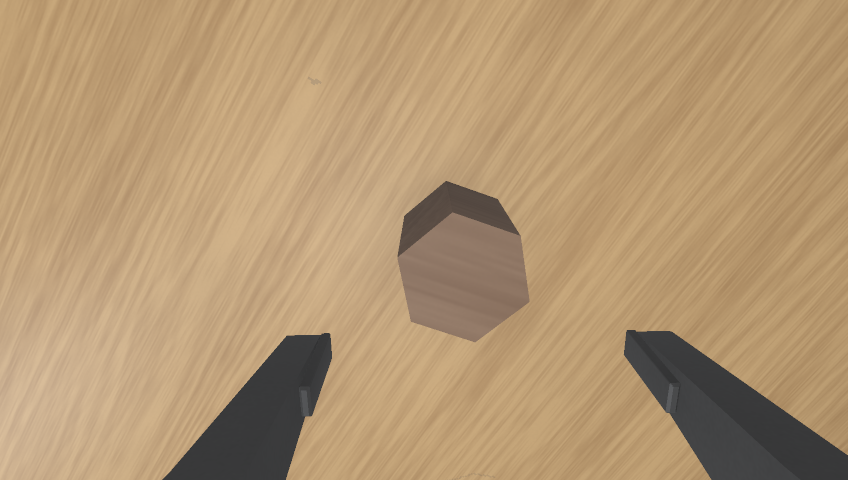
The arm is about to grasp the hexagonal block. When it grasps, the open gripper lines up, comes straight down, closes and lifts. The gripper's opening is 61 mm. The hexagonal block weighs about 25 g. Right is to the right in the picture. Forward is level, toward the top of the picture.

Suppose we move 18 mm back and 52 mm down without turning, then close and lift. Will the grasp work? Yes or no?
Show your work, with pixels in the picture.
Open fingertips: [365, 314] and [557, 312]
Their height above the table: 24 mm
Way in: clear.
The fingers overlap it by 20 mm from their tips.
They only catch its edge, so the first finger pushes it aside.
Answer: No

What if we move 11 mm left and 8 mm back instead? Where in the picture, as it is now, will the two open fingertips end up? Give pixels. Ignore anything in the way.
[282, 376] and [568, 373]

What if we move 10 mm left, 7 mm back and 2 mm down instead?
[289, 371] and [571, 368]
